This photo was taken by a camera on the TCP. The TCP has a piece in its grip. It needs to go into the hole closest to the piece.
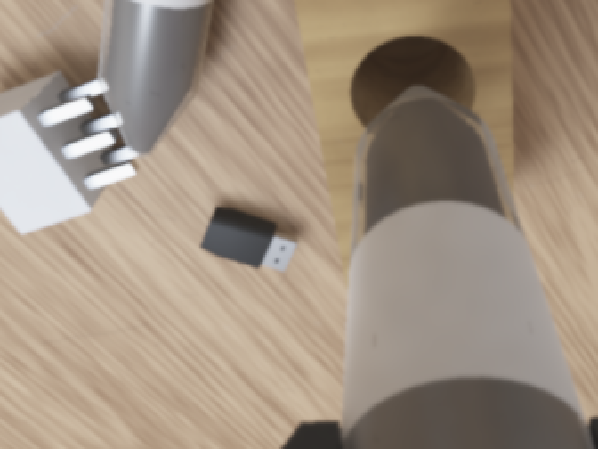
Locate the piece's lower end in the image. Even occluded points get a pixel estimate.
x=417, y=98

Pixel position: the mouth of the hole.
x=412, y=93

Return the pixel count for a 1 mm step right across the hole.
4.4

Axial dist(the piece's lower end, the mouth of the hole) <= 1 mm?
Yes

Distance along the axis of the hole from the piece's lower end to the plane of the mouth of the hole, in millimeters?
0.1 mm

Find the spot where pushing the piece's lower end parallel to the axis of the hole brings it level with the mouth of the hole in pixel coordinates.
x=417, y=97

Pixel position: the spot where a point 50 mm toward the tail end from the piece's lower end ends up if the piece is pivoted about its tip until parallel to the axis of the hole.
x=438, y=255
